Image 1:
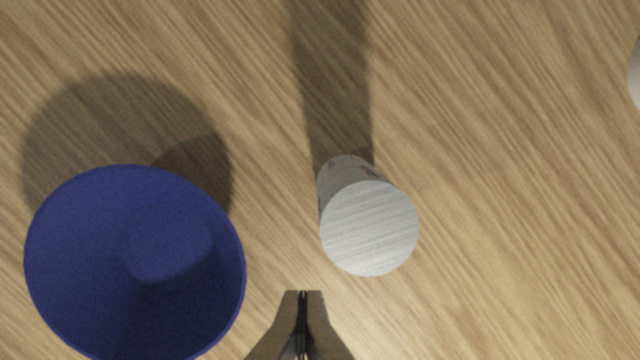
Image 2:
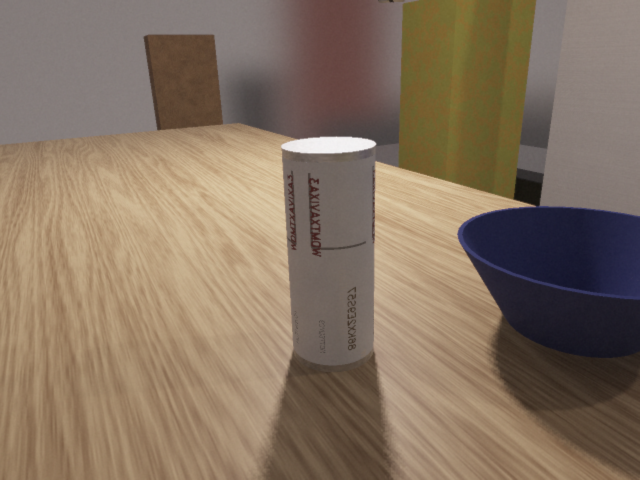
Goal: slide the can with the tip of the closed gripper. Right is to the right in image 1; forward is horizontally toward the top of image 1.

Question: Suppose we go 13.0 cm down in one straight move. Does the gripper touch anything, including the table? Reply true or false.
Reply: true
